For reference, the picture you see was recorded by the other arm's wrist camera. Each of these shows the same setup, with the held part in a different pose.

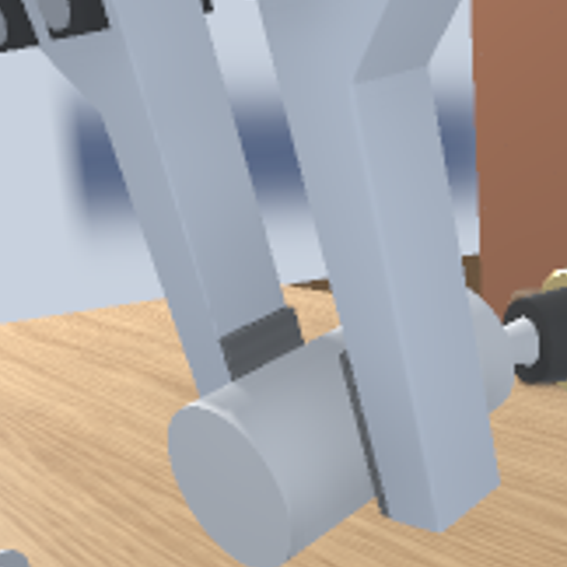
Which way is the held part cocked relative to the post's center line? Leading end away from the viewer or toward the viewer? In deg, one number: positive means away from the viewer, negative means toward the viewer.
15.1
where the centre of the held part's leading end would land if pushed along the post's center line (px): [505, 338]
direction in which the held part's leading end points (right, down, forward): [0.58, -0.37, 0.73]

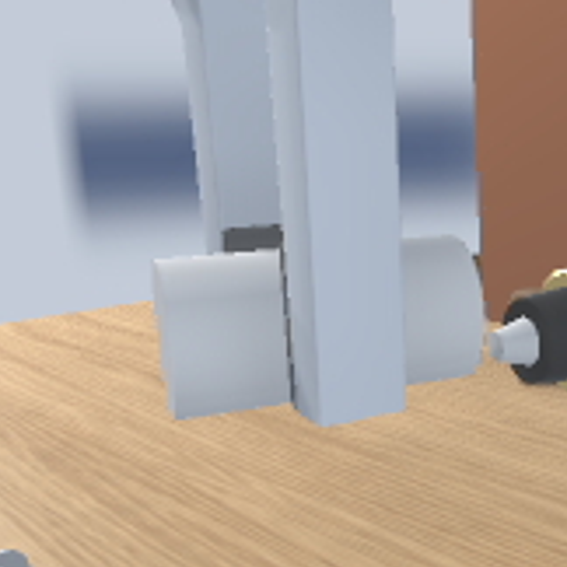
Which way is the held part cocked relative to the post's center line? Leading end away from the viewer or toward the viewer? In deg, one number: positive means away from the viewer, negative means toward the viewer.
-8.7
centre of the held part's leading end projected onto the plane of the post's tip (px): [491, 300]
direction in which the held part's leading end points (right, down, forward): [0.90, -0.11, 0.42]

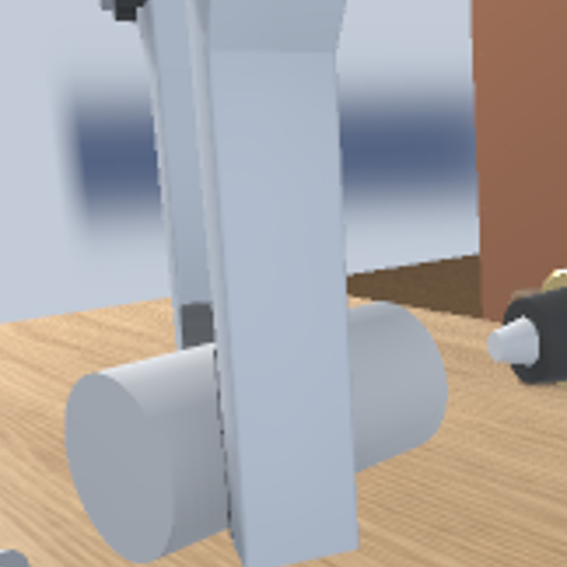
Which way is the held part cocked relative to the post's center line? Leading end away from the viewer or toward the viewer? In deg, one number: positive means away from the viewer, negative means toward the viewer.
17.2
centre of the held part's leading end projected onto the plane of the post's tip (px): [503, 354]
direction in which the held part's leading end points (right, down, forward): [0.61, -0.19, 0.77]

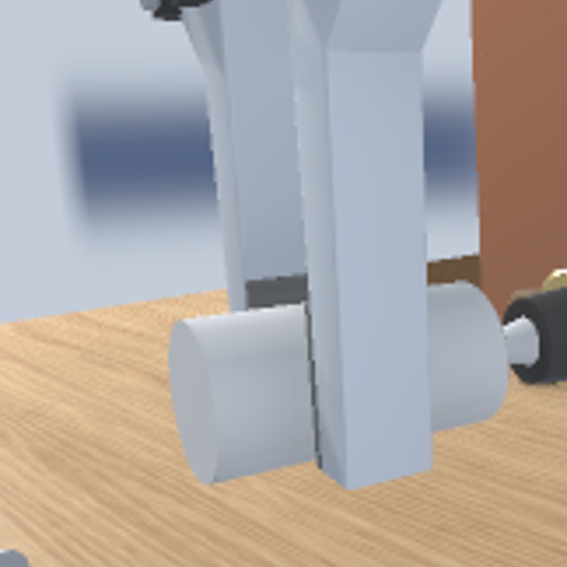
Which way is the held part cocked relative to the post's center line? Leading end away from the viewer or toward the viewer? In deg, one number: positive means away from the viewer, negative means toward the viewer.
0.0
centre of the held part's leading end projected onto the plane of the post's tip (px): [495, 347]
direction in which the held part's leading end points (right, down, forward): [0.82, -0.13, 0.55]

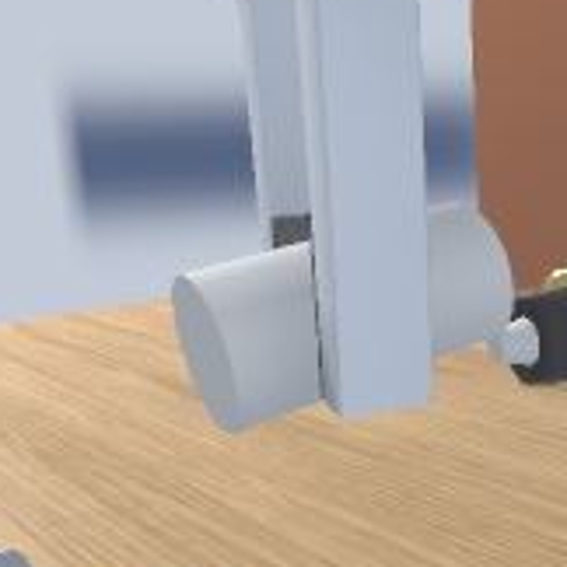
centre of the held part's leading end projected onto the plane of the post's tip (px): [487, 268]
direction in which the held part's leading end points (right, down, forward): [0.79, -0.29, 0.54]

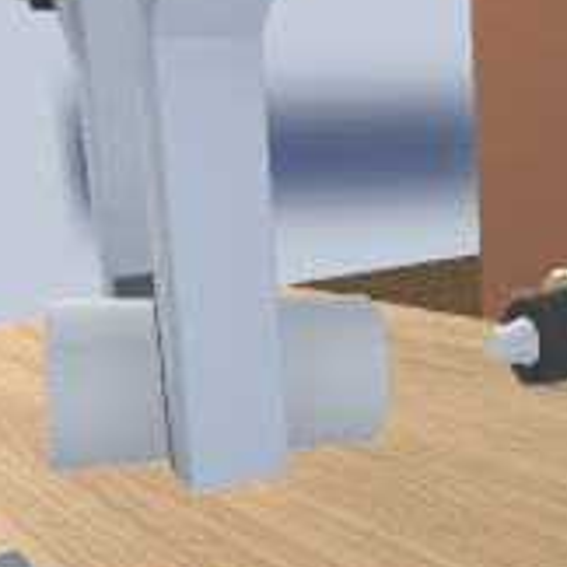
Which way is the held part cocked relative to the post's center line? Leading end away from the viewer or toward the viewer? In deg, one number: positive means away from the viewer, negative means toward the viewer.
-4.1
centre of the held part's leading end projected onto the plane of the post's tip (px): [480, 346]
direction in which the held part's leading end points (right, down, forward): [0.87, -0.03, 0.48]

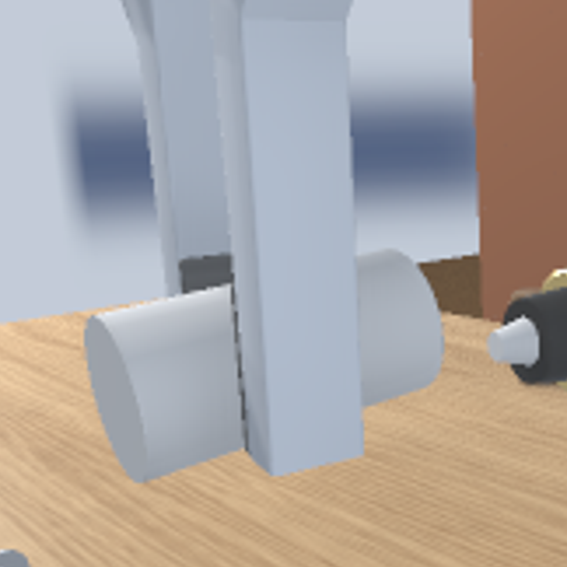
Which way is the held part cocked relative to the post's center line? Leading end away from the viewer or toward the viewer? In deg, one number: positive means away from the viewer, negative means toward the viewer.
2.9
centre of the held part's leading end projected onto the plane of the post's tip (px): [481, 306]
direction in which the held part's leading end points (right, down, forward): [0.77, -0.23, 0.59]

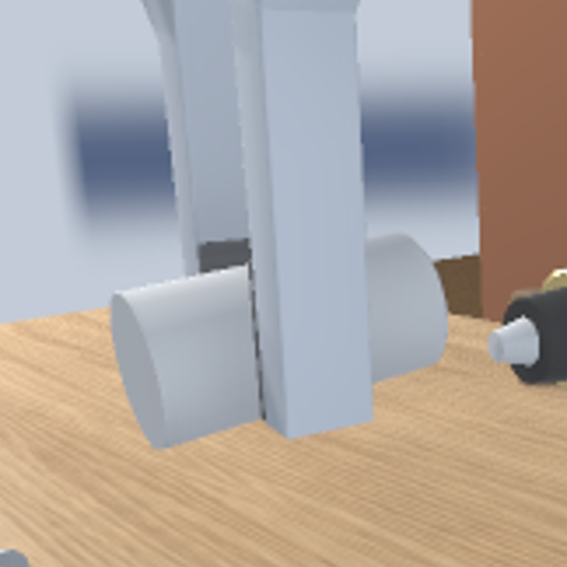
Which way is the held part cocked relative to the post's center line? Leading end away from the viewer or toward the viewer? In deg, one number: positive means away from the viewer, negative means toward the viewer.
0.7
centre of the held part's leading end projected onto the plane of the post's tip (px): [462, 292]
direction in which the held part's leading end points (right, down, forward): [0.79, -0.24, 0.56]
